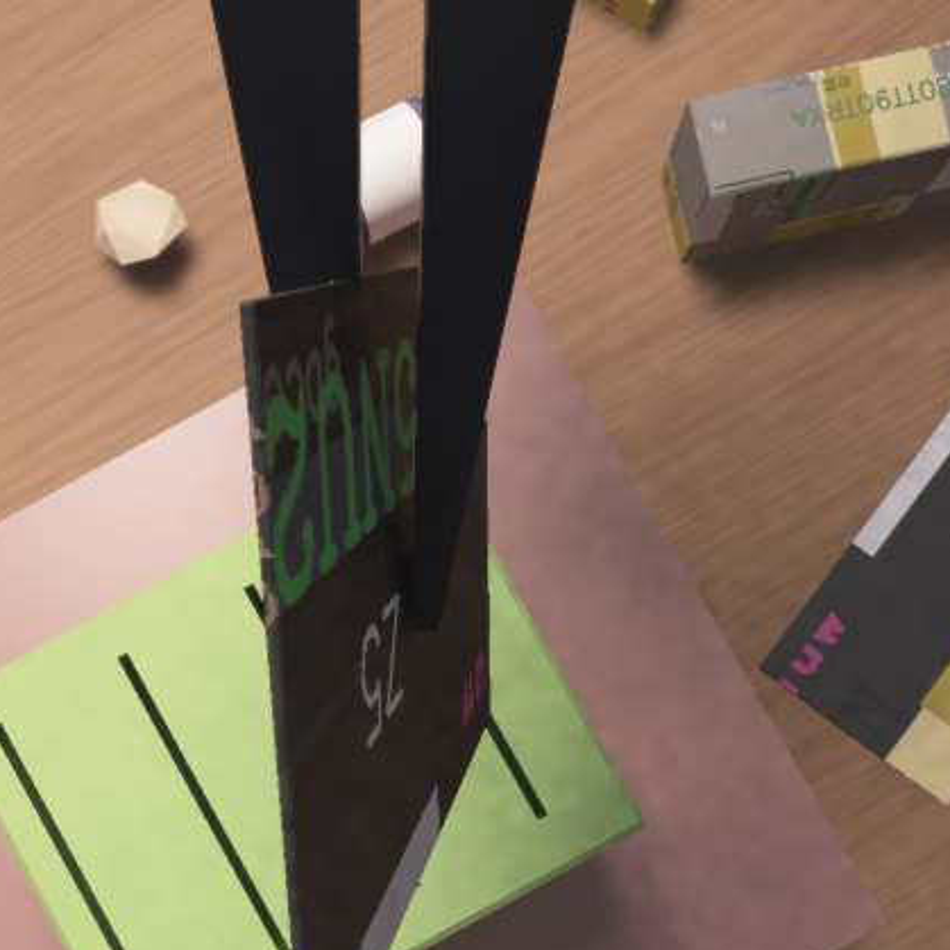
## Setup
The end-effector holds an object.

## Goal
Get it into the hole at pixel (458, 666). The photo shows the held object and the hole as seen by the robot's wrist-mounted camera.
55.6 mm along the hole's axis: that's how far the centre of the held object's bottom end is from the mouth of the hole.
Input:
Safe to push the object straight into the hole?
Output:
No. Tilt the object's back end 12° right and 26° toward the top of the picture, pivoting on its tip. Roll it 29° counterclockwise, as seen from its back end. Shift the object 10.8 mm toward the bottom of the picture. Then slide it straight in.
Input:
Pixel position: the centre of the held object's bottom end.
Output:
[484, 499]
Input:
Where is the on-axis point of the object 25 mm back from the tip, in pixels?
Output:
[448, 546]
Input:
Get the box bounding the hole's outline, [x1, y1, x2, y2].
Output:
[370, 516, 546, 818]
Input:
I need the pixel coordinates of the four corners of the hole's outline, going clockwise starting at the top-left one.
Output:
[370, 521], [380, 516], [546, 812], [536, 818]
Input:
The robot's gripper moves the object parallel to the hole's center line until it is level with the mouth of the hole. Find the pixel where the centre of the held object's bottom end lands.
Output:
[459, 598]
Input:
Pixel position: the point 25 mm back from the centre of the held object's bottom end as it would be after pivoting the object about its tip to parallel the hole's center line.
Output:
[502, 428]
